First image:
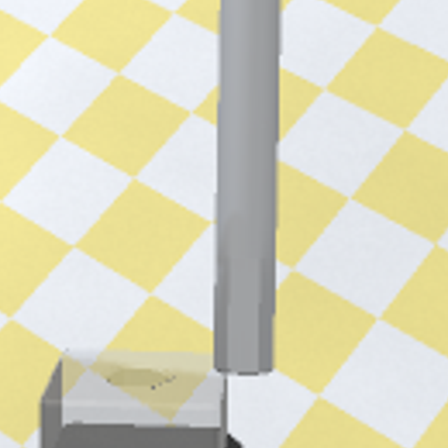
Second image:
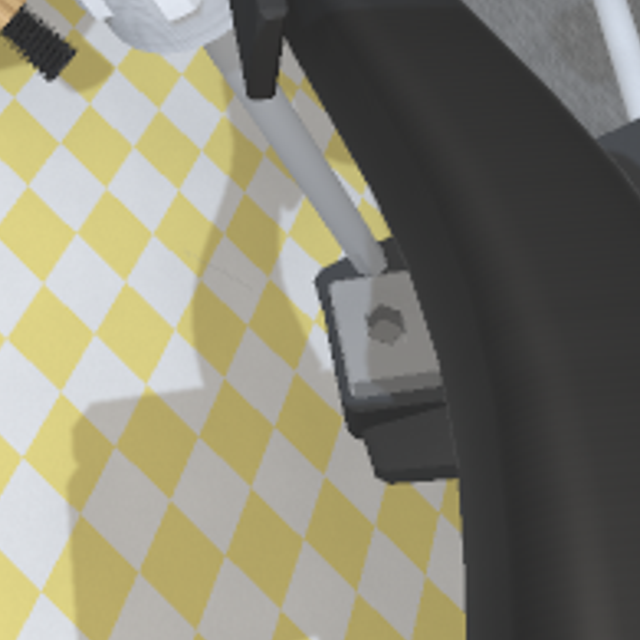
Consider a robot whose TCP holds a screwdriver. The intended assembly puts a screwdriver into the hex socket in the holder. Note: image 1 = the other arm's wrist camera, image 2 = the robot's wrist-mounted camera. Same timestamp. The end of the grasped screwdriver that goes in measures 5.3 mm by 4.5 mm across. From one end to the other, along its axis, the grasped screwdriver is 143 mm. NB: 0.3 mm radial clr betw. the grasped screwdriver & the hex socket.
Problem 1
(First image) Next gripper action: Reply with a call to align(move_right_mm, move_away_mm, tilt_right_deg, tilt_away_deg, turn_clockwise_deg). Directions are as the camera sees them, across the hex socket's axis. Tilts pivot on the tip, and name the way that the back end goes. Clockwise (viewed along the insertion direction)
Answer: align(-9.2, 0.8, -1, -13, 0)
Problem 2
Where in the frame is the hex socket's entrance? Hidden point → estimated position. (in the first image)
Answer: (137, 375)
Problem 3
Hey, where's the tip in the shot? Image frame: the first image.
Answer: (243, 372)
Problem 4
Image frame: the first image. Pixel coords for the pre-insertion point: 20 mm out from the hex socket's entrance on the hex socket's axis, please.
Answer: (135, 149)
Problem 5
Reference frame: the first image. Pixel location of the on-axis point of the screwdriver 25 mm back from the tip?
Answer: (248, 82)
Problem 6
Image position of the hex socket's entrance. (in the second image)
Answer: (385, 322)
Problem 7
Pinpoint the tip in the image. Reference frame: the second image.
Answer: (371, 262)
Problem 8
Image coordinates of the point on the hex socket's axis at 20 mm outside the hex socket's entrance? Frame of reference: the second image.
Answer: (381, 267)
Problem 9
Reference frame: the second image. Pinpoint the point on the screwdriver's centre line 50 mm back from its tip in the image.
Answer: (272, 112)
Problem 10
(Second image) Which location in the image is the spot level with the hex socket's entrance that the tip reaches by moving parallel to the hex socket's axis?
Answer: (371, 264)
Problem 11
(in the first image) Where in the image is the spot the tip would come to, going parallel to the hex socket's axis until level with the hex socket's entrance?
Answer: (243, 378)
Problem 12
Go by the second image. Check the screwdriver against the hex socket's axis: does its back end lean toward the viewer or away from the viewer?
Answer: toward
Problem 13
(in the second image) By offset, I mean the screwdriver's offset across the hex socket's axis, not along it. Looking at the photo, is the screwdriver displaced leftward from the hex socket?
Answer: Yes
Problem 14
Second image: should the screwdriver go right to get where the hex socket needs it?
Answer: yes
